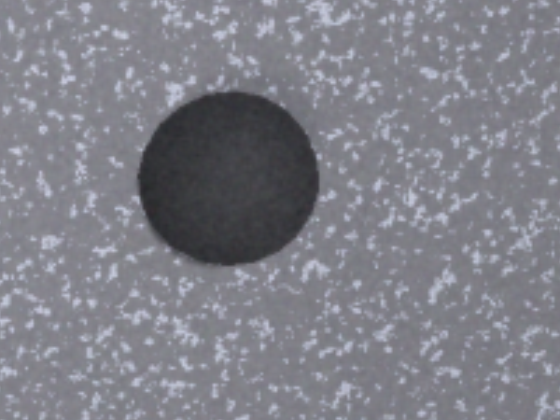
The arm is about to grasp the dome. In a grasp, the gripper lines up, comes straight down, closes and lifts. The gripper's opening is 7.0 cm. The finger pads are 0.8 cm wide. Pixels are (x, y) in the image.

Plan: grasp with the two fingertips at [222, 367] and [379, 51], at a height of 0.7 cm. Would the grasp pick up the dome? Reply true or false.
false
